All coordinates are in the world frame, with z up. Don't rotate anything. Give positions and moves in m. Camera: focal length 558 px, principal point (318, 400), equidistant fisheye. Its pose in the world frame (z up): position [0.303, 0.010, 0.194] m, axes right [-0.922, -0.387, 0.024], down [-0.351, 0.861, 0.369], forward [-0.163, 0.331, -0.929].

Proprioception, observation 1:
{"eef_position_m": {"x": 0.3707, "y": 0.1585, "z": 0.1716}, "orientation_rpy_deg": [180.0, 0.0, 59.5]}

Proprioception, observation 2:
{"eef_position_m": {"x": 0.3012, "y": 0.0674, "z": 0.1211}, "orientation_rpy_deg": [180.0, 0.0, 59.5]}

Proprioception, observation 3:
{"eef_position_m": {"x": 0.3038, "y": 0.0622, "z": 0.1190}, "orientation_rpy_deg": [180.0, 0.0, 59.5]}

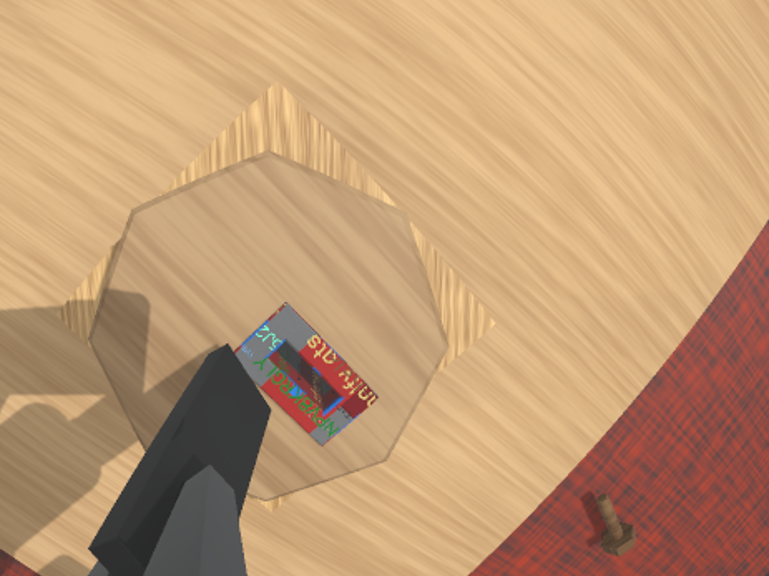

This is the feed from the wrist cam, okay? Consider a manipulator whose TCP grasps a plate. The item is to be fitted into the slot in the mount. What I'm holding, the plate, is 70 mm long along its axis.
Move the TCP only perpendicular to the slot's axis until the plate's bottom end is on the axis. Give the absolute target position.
{"x": 0.2891, "y": 0.0575, "z": 0.1190}
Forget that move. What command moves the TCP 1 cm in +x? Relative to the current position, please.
{"x": 0.0100, "y": 0.0000, "z": 0.0000}
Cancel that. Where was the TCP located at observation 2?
{"x": 0.3012, "y": 0.0674, "z": 0.1211}
